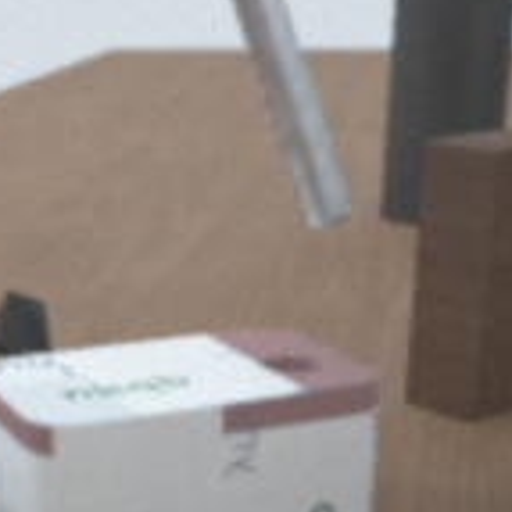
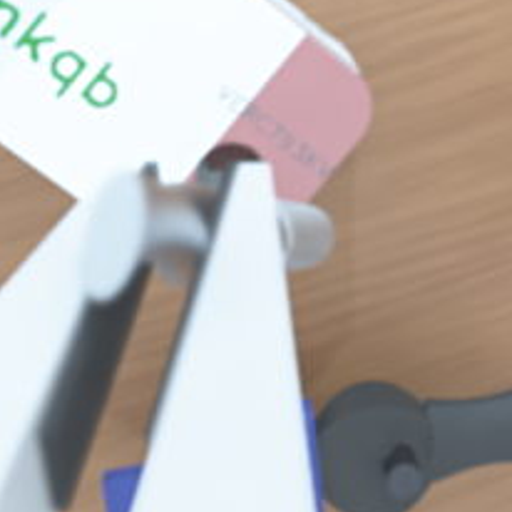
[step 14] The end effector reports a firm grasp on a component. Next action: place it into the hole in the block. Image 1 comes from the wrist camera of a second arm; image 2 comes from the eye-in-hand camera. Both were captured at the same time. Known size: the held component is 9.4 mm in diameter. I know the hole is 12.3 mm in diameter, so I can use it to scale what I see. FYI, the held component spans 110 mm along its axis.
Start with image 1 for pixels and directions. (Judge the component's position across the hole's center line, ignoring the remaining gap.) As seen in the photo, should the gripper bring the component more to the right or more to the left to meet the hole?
It should bring it more to the left.

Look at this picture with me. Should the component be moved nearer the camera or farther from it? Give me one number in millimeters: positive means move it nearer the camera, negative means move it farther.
+9.3 mm

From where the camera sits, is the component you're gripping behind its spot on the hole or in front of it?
Behind

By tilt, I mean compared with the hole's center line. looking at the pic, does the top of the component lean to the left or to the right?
left

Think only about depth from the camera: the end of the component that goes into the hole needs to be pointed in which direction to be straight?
Toward the camera

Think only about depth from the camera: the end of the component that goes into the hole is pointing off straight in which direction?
Away from the camera
